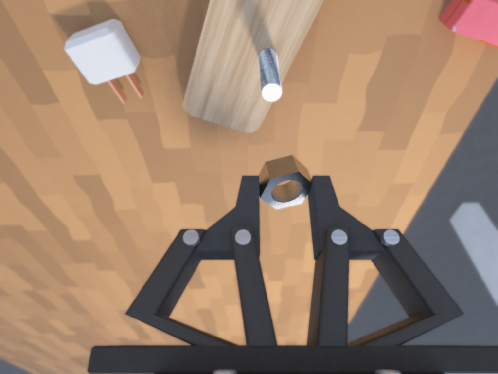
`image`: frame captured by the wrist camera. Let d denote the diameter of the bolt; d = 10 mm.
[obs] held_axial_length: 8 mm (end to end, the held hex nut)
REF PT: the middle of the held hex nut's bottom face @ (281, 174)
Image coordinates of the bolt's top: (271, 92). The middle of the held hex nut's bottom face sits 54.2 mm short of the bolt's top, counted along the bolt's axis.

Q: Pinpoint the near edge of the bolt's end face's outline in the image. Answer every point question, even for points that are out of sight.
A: (270, 83)
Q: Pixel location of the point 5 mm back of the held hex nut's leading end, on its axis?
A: (284, 184)
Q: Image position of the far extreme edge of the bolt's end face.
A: (272, 101)
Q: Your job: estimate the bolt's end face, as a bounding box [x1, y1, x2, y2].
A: [261, 83, 281, 101]
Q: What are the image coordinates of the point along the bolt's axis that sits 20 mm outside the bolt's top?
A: (274, 117)
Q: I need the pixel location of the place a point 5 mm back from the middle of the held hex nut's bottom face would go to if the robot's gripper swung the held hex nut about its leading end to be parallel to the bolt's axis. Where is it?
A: (282, 184)
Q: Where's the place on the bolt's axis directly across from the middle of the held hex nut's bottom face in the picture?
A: (280, 173)
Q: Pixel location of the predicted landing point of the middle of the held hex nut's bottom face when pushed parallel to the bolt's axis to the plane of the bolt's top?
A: (272, 93)
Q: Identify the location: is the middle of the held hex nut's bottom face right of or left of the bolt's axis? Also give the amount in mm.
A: right, 0.1 mm
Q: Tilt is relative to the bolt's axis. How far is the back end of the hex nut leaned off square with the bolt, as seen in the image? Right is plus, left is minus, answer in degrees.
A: 9°
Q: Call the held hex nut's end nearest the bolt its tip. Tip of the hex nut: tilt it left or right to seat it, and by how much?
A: Right by 9°
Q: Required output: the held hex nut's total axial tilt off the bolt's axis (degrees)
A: 9°
